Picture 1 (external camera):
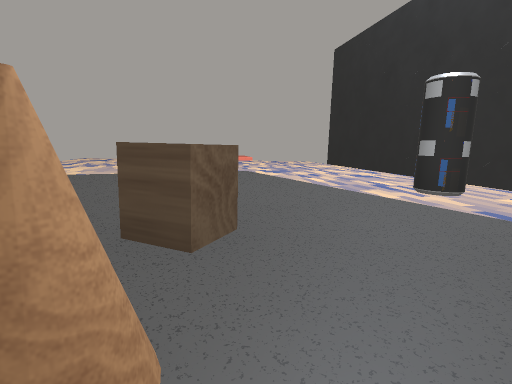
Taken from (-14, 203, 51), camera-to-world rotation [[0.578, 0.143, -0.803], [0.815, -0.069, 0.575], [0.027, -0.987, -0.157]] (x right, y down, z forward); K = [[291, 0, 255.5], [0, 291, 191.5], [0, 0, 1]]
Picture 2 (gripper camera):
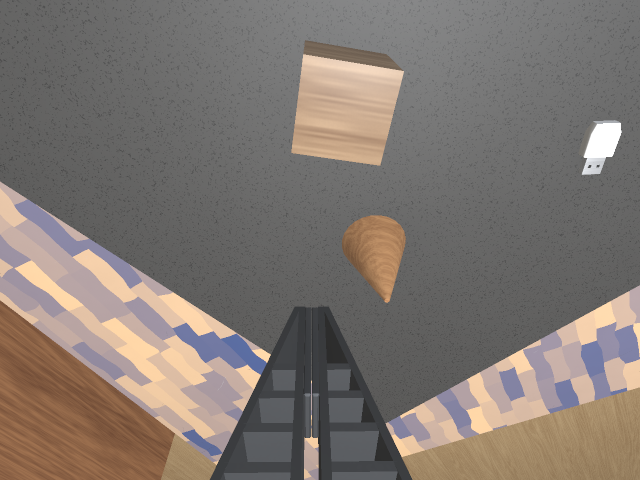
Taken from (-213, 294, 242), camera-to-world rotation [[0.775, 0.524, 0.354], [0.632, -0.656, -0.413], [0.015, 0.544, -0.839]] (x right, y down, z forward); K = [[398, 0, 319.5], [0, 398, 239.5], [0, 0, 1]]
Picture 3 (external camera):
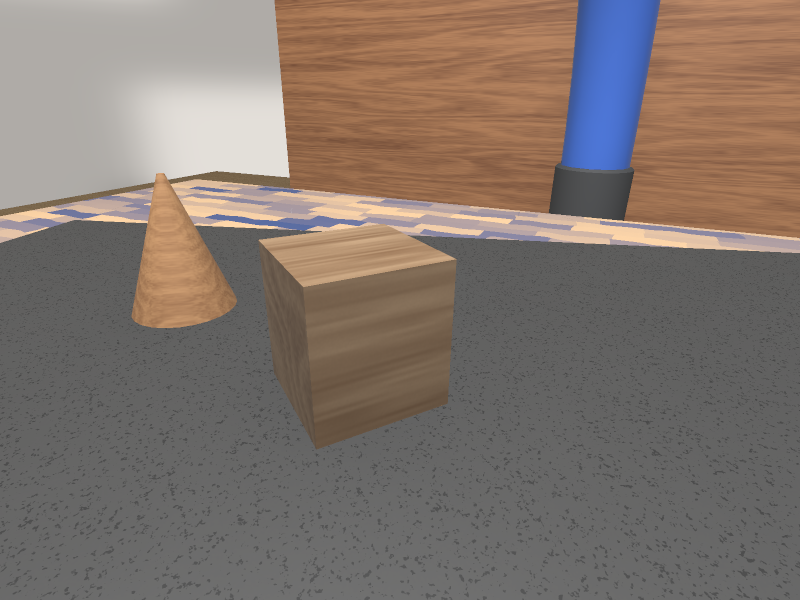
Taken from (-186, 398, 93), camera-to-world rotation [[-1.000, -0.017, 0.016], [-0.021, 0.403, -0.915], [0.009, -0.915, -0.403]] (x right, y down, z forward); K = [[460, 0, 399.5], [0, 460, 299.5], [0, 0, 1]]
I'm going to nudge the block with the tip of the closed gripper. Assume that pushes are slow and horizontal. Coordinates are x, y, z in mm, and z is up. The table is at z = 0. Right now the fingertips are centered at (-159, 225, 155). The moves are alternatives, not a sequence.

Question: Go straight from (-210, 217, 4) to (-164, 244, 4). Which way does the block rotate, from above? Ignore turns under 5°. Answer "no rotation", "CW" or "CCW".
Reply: CCW

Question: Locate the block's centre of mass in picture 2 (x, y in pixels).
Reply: (341, 100)

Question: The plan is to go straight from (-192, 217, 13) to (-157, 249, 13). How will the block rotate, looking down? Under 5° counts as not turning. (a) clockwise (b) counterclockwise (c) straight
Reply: b

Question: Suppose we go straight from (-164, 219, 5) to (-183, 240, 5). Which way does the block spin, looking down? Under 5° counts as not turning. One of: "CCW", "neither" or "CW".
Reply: CW

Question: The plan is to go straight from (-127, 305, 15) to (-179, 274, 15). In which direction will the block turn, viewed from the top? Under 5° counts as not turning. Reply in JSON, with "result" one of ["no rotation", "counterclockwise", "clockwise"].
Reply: {"result": "counterclockwise"}

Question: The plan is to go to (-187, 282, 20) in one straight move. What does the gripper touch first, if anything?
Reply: The block

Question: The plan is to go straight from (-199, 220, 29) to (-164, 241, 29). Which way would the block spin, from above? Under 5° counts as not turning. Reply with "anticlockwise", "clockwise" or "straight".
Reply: anticlockwise

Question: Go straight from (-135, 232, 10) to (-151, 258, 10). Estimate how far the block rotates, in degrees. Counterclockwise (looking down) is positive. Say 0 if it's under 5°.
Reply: 9

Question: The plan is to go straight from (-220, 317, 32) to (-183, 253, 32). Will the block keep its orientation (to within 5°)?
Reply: No.

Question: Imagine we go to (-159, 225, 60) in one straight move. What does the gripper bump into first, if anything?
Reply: Nothing
